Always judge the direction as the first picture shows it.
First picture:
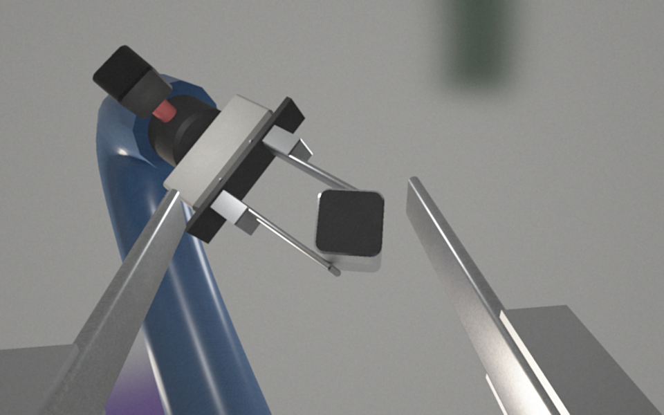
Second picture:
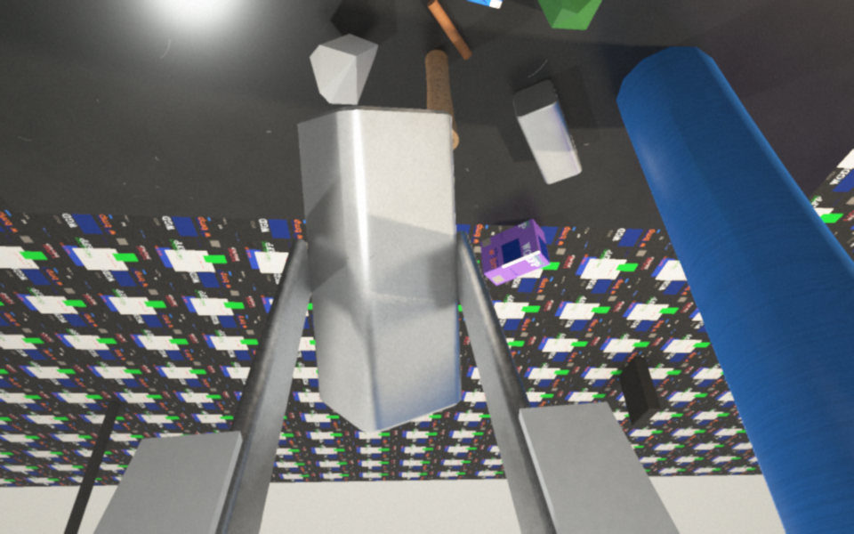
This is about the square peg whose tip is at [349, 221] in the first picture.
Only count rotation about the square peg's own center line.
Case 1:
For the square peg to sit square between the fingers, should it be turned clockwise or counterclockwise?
Clockwise
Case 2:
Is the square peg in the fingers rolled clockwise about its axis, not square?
No
